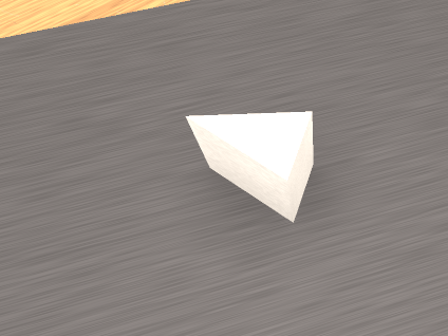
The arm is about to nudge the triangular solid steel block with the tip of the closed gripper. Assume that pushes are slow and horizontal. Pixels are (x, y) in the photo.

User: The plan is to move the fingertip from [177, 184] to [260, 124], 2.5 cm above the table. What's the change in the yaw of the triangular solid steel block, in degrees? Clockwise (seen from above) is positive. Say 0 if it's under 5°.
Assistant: 70
